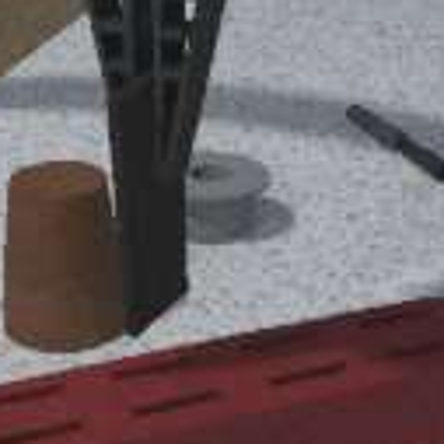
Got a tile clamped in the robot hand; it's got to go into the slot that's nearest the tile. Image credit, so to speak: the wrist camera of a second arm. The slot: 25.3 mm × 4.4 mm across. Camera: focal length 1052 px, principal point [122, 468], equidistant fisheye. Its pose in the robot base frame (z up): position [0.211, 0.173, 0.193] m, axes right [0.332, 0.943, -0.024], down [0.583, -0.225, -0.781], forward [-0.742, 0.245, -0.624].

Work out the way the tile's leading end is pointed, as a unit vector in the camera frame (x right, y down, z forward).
[0.07, 0.66, 0.75]
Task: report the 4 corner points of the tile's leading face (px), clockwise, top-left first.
[125, 335], [178, 287], [188, 291], [136, 340]
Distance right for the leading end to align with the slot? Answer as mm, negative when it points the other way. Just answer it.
-1.1
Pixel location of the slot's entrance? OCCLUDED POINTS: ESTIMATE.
[154, 368]
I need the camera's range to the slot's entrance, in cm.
29.5 cm
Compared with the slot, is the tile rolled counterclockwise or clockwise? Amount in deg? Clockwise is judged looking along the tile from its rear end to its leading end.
counterclockwise, 33°
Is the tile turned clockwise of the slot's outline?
No.
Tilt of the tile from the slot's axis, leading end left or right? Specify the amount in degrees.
right, 2°
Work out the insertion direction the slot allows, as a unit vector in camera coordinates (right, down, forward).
[0.02, 0.78, 0.62]
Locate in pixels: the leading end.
[157, 313]
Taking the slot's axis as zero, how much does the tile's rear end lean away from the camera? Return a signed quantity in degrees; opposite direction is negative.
-10
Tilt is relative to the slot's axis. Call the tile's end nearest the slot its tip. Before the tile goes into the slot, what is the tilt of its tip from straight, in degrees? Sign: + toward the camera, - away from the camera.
-10°
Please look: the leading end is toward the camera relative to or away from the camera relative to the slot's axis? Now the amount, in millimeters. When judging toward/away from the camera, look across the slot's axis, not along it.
away, 1.6 mm
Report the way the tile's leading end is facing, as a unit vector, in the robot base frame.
[-0.15, 0.10, -0.98]
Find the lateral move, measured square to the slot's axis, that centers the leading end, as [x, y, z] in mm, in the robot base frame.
[1.1, -1.6, 0.0]
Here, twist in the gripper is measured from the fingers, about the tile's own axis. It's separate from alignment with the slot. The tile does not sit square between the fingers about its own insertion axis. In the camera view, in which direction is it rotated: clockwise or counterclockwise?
Clockwise
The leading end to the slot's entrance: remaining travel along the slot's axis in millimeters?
16.8 mm
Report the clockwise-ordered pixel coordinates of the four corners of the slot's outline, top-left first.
[108, 373], [192, 355], [198, 363], [113, 381]
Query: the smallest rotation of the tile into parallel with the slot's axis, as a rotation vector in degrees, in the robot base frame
[-6, -9, 0]
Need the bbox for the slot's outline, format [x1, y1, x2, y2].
[108, 355, 198, 381]
